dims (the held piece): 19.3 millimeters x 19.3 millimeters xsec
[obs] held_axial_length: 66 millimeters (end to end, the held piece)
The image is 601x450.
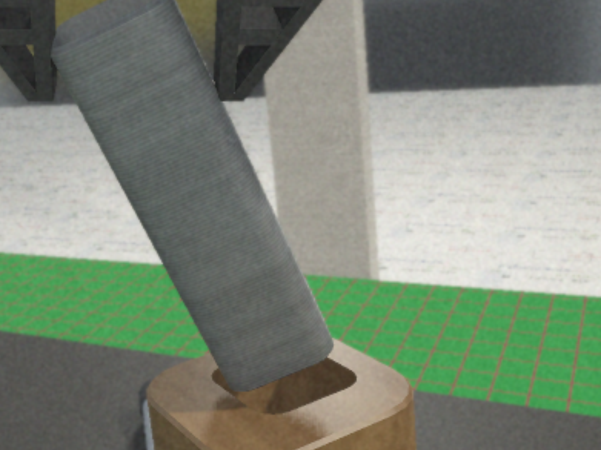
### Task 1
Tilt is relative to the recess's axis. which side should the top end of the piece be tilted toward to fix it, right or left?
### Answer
right
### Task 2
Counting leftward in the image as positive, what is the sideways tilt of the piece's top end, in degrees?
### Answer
17.4°
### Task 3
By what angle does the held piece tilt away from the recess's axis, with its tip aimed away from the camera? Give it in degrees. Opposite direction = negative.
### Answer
10.6
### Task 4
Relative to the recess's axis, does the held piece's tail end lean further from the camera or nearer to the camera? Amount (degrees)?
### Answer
10.6° nearer
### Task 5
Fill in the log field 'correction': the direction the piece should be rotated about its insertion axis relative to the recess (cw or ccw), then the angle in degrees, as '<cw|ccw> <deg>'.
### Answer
ccw 27.1
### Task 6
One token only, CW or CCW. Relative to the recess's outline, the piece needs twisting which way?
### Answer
CCW
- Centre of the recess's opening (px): (282, 376)
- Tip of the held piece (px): (275, 347)
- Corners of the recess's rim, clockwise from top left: (201, 373), (295, 339), (368, 379), (267, 420)
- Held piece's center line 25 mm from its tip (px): (218, 232)
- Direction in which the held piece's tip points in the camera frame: [0.44, 0.82, 0.36]
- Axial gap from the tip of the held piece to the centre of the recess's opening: 6.3 mm
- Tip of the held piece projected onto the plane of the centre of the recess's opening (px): (279, 379)
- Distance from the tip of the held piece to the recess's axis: 1.4 mm
